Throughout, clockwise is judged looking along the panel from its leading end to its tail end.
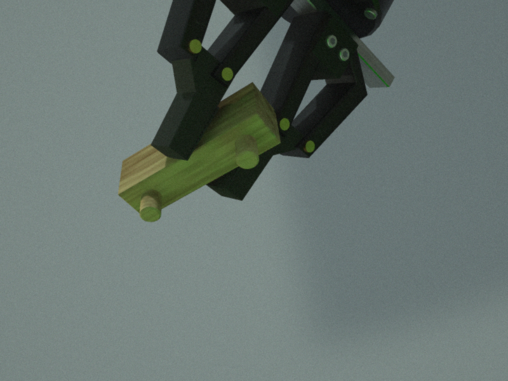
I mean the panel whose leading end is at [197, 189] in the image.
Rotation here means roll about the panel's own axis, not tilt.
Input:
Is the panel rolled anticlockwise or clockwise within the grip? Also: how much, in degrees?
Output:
Clockwise, 10°
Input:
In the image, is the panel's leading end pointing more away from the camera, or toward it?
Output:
Toward
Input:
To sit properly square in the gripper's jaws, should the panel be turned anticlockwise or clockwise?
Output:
Anticlockwise
